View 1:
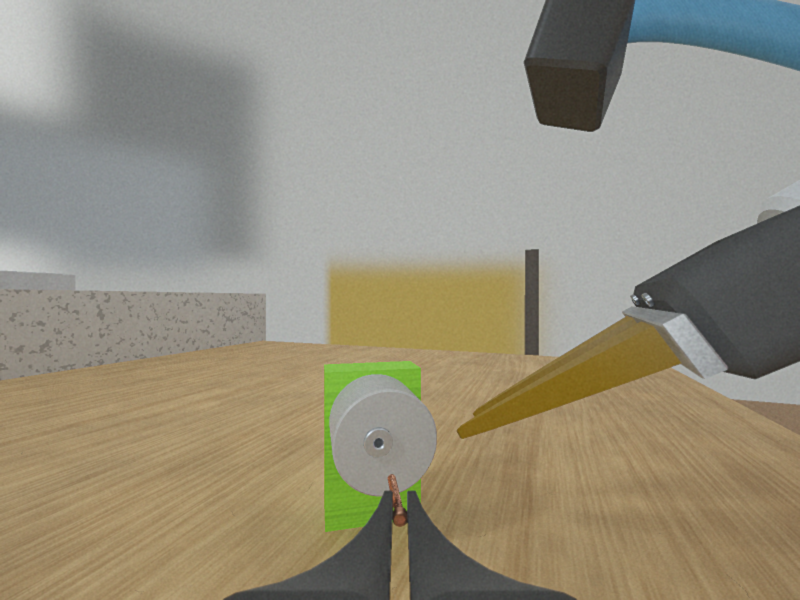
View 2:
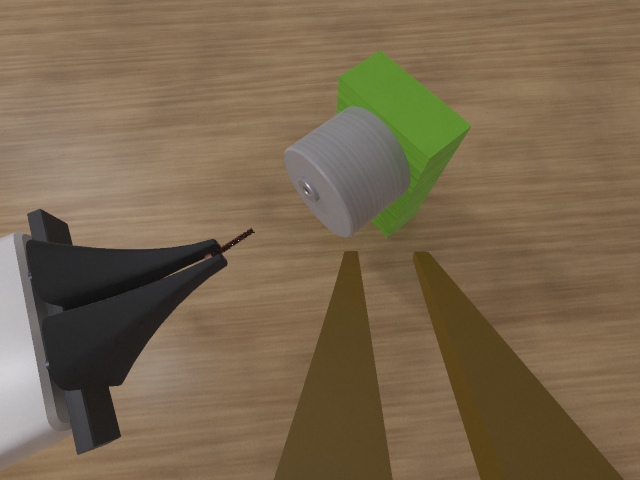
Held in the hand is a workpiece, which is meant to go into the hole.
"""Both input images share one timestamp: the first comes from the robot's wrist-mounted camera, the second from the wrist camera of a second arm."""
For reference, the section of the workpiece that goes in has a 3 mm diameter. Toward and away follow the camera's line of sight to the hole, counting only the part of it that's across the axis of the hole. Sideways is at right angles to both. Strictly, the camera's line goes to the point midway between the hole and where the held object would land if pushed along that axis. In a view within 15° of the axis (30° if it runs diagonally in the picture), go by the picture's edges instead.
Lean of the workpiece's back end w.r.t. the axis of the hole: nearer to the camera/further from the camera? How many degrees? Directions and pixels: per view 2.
5° further
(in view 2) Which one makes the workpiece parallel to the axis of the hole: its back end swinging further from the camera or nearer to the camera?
nearer
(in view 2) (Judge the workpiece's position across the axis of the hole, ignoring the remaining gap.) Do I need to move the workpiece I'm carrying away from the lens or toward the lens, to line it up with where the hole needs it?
I need to move it toward the lens.
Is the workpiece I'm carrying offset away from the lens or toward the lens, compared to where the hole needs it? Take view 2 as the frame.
It's offset away from the lens.
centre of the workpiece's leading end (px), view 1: (391, 477)
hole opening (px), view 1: (378, 443)
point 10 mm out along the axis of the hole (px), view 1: (383, 453)
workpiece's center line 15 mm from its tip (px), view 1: (397, 503)
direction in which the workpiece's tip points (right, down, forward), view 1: [-0.14, -0.06, 0.99]
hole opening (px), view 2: (306, 191)
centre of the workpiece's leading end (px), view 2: (253, 229)
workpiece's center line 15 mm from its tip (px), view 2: (222, 249)
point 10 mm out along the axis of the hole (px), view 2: (288, 204)
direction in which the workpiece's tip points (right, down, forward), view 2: [0.82, -0.55, 0.15]
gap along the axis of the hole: 28.5 mm
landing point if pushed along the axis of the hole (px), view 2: (305, 191)
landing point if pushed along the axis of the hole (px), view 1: (377, 445)
